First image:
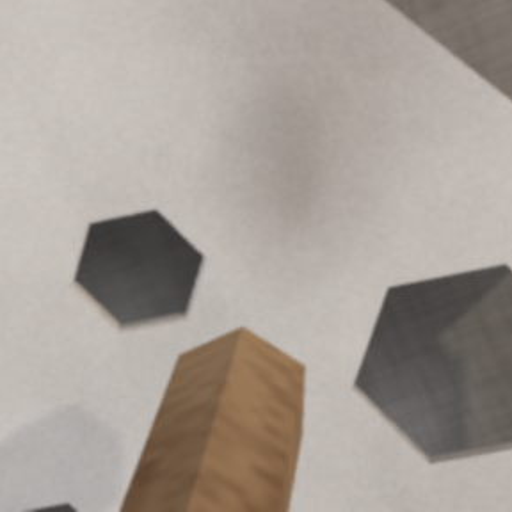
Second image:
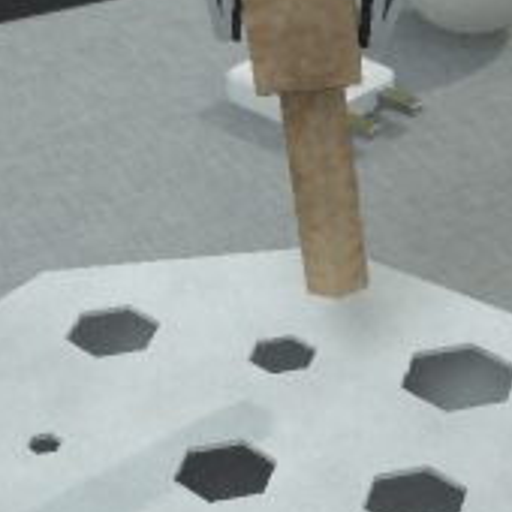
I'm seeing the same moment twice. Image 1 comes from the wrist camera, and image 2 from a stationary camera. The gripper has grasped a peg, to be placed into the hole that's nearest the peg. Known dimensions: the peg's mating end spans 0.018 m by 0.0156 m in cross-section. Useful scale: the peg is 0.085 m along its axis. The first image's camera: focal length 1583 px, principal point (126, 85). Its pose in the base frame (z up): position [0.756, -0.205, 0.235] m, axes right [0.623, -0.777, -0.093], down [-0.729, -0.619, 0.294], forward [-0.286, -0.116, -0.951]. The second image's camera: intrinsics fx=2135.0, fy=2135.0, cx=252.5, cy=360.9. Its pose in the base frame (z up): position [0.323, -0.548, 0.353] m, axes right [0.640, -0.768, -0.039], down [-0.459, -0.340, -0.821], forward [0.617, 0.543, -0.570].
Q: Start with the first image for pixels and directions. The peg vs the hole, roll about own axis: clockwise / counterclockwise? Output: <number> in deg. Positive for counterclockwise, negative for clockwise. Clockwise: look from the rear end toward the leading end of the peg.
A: +15

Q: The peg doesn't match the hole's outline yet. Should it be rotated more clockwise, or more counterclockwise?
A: It should be rotated more clockwise.

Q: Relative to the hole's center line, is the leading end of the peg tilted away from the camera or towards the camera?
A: away

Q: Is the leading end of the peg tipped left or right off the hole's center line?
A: right

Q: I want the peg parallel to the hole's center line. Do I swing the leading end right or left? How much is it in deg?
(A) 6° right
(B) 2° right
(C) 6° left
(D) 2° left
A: C

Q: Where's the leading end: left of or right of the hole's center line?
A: right

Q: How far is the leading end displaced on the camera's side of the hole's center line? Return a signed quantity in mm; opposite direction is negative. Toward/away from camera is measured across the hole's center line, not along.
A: -3.1

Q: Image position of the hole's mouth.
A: (137, 271)

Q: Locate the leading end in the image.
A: (240, 393)

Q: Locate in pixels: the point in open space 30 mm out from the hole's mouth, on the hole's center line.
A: (116, 372)

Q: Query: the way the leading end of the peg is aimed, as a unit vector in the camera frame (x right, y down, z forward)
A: [0.19, -0.25, 0.95]

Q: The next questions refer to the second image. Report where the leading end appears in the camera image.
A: (337, 281)

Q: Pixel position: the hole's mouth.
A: (282, 353)

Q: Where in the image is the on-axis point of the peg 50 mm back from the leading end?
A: (314, 104)

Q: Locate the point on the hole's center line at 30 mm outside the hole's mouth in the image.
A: (278, 256)

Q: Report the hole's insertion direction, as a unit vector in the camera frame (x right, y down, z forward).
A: [0.04, 0.82, 0.57]

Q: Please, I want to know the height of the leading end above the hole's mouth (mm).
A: 25.1 mm

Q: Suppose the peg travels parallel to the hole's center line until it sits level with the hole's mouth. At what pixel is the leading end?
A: (339, 362)

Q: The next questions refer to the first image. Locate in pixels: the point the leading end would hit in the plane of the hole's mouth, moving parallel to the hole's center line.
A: (245, 307)
